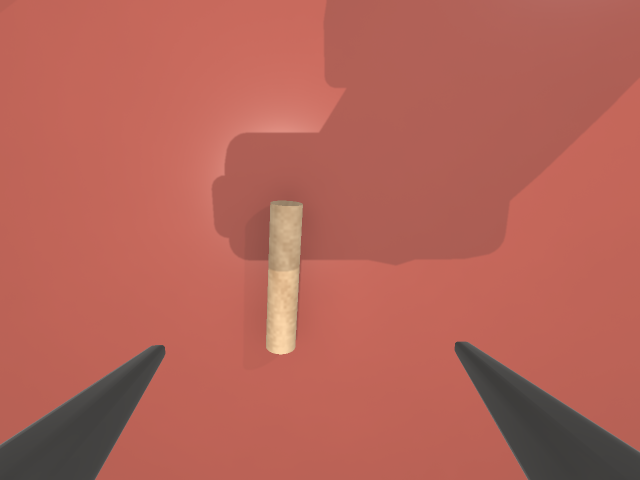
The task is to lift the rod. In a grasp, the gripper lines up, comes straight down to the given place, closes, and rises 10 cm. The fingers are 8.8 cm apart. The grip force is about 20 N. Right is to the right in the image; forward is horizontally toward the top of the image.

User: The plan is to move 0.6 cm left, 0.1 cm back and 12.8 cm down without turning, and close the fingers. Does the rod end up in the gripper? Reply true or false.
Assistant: true
